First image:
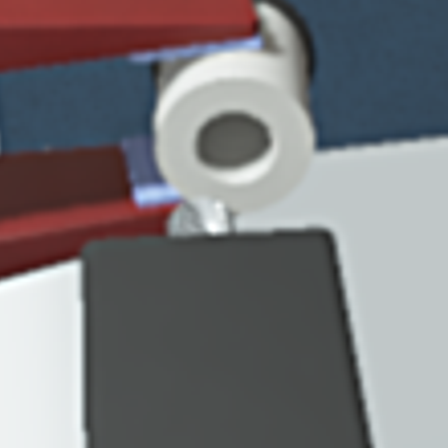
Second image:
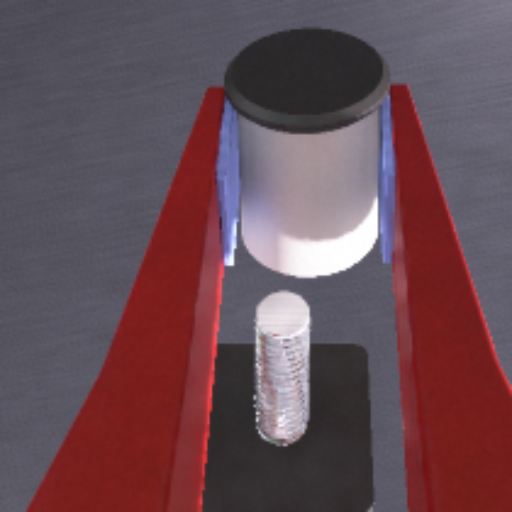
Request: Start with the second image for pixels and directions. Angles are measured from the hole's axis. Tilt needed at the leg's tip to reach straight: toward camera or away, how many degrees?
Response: Away, 3.4°
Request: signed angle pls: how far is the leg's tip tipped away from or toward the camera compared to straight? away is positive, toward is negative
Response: -3.4°
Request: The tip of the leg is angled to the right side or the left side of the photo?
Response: It is angled to the right side.
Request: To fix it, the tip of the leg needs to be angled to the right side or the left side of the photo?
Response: It needs to be angled to the left side.
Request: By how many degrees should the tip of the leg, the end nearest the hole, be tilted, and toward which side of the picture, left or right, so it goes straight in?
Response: 1.6° to the left
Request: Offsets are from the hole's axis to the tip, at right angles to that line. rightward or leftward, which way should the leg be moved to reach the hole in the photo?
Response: rightward
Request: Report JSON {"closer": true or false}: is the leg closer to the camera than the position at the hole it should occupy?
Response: {"closer": true}
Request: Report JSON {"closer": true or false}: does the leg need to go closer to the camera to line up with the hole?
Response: {"closer": false}
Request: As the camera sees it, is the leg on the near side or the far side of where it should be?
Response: the near side
